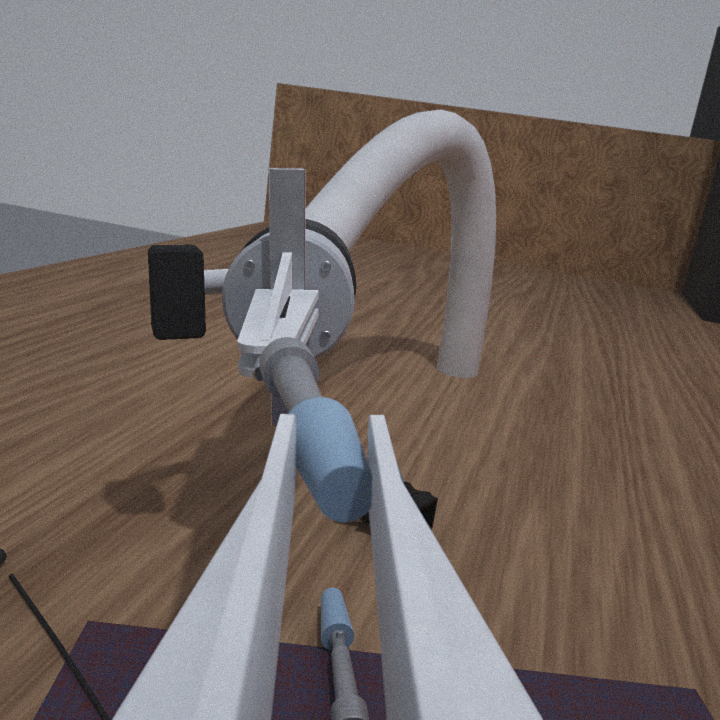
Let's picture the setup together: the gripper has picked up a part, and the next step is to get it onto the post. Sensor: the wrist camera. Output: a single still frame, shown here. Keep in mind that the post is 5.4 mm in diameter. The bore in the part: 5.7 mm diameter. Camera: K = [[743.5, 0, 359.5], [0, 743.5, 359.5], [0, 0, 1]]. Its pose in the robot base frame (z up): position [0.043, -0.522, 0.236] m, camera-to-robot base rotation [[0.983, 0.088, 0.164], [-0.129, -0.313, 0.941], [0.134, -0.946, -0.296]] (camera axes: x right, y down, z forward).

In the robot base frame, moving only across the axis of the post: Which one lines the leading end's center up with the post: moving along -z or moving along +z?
-z
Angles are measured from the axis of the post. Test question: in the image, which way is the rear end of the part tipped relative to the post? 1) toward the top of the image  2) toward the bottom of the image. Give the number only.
2
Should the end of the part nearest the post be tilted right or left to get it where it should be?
right
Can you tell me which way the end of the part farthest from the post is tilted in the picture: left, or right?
Right
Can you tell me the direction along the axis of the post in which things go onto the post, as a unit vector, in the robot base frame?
[0.11, 0.99, -0.08]
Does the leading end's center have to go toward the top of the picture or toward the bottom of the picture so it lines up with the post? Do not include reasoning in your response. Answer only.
down
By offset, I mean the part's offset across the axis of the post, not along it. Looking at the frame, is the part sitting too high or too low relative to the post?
Too high
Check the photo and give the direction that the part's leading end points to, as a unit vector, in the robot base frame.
[-0.08, 0.99, -0.06]
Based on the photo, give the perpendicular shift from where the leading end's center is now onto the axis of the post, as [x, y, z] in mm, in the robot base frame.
[-7.4, 0.3, -6.0]
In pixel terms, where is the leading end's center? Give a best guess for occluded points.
[286, 362]
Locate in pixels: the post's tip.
[260, 372]
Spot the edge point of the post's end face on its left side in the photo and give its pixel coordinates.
[254, 373]
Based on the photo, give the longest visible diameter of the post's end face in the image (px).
13 px
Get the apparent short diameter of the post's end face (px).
13 px
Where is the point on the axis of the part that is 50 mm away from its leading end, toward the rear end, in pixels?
[313, 421]
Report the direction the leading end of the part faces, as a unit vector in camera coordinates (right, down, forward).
[-0.21, -0.26, 0.94]
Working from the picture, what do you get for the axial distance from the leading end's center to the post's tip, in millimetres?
7.8 mm
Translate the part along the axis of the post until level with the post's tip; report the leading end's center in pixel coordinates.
[287, 356]
